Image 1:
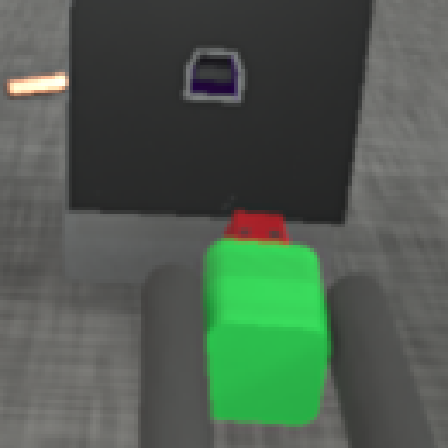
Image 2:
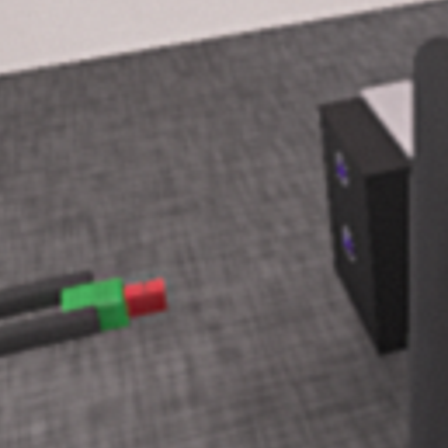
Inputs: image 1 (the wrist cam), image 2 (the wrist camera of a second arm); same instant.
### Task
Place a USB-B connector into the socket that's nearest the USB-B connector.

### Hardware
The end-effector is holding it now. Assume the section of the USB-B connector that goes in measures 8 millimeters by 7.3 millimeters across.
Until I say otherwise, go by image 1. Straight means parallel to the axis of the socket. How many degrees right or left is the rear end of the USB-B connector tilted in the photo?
3° left.
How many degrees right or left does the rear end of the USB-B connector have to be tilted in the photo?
3° right.
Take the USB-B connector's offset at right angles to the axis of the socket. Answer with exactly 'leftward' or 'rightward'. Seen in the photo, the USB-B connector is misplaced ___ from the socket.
rightward
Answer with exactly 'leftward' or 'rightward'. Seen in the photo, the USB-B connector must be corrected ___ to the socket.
leftward
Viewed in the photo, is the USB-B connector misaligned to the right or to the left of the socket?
Right
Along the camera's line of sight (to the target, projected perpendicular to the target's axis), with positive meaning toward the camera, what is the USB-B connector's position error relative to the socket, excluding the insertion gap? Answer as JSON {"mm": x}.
{"mm": -2}
